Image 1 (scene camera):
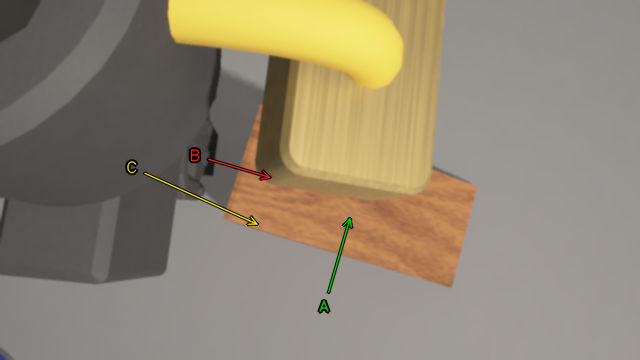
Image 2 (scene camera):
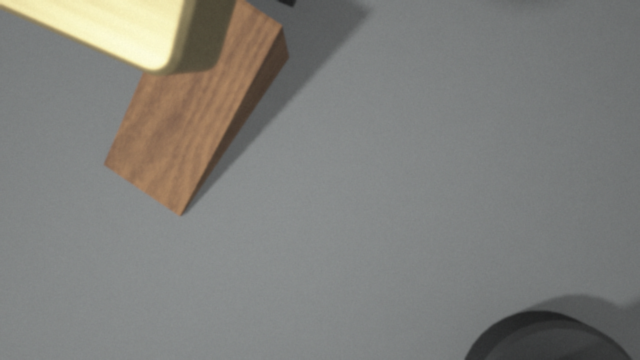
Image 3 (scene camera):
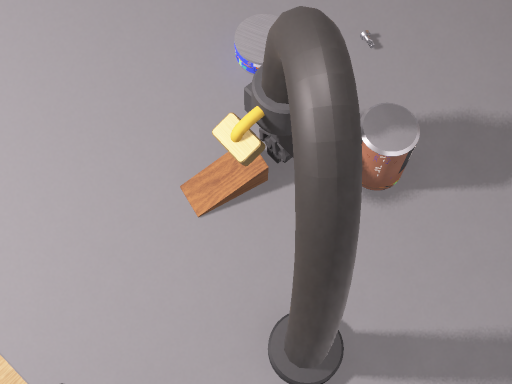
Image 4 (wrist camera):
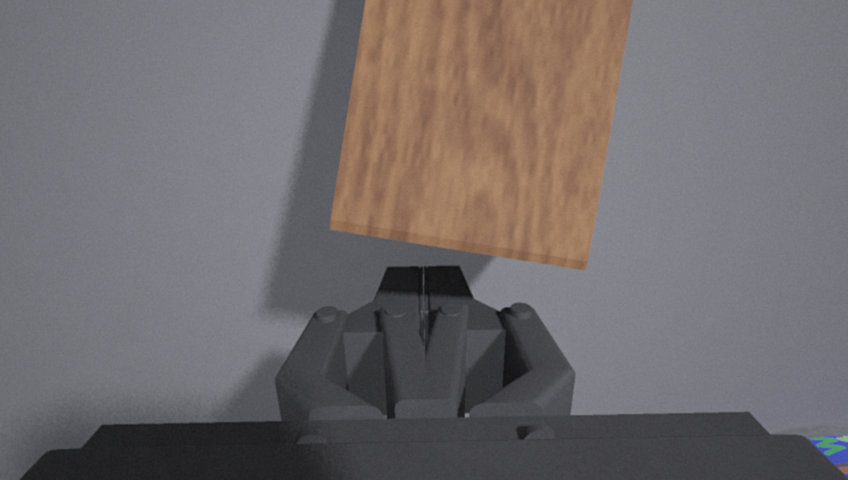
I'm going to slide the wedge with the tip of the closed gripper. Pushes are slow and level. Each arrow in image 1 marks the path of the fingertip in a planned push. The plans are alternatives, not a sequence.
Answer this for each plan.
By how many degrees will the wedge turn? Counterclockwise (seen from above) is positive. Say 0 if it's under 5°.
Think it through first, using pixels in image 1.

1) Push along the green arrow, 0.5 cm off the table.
Center of mass: (328, 193)
Path: (328, 292) to (349, 218)
Looking along the push, its line passes 1.3 cm right of the center of mass.
Pushing on the right turns it counterclockwise.
Answer: 11

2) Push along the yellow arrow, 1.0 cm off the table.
Center of mass: (328, 193)
Path: (144, 173) to (256, 223)
Looking along the push, its line passes 2.6 cm right of the center of mass.
Pushing on the right turns it counterclockwise.
Answer: 13
